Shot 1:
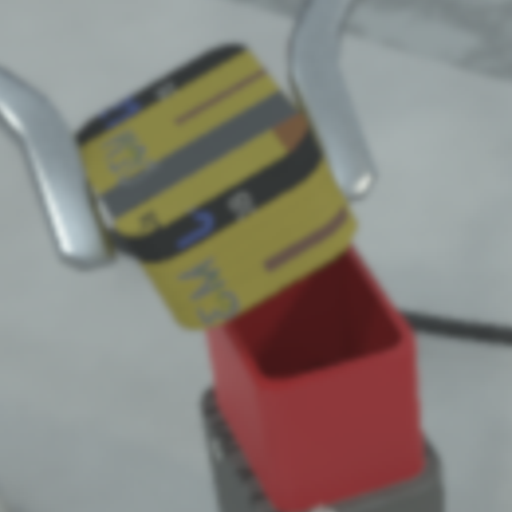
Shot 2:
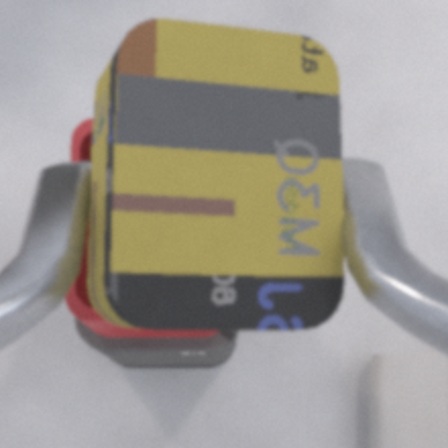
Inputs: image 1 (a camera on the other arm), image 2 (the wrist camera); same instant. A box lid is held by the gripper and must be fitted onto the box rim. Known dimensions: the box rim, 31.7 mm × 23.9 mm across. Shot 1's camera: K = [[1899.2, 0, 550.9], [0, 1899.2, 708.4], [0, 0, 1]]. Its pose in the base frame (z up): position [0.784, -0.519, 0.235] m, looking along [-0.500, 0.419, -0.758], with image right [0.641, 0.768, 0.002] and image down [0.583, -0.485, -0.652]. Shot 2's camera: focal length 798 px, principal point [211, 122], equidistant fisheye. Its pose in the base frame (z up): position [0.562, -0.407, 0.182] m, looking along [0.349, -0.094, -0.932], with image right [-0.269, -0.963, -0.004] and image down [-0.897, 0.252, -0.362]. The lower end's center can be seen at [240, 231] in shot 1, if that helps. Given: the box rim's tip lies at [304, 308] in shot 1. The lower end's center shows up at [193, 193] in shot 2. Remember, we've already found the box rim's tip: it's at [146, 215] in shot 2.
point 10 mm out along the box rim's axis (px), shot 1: [297, 249]
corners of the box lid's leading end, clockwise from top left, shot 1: [121, 227], [287, 130], [370, 236], [188, 344]
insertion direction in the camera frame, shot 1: [0.00, 0.65, 0.76]
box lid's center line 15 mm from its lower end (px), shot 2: [230, 175]
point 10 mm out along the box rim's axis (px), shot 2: [140, 197]
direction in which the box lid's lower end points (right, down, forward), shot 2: [-0.30, 0.22, 0.93]
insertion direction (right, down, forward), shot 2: [0.00, 0.36, 0.93]
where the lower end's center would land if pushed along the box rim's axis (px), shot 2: [196, 220]
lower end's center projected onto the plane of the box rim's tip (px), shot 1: [252, 318]
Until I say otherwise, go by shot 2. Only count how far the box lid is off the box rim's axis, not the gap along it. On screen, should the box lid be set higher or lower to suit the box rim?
higher
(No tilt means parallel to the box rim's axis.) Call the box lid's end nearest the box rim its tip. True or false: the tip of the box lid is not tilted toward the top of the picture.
False
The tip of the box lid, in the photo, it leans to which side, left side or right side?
left
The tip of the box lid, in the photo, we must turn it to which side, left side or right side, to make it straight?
right
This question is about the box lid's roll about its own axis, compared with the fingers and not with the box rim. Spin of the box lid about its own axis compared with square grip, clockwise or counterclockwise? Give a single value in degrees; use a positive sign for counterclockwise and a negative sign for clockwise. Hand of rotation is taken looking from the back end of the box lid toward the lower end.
-1.2
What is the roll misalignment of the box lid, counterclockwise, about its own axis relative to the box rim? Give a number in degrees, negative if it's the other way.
0.0
